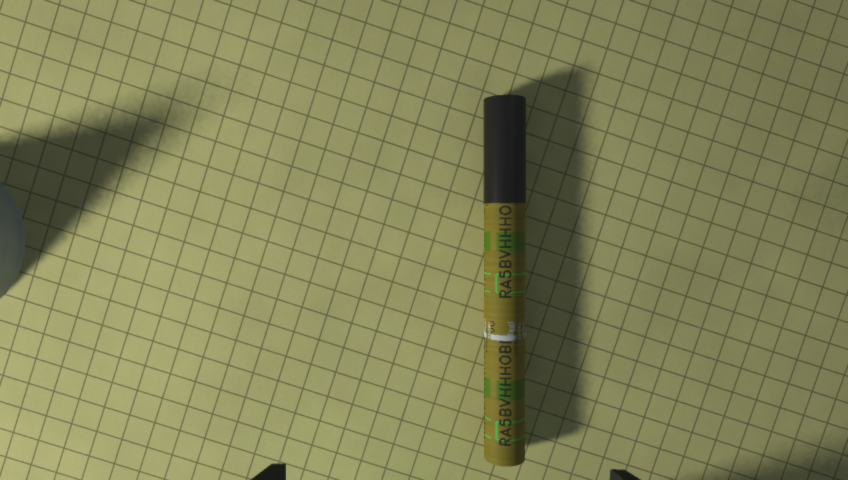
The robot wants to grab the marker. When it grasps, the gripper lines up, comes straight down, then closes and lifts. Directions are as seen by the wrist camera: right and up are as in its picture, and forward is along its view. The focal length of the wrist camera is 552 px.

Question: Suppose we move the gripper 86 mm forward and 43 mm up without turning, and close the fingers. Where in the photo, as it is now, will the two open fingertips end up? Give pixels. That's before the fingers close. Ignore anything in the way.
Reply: (340, 271) and (536, 276)

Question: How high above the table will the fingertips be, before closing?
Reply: 6 mm

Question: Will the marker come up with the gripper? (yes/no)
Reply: yes
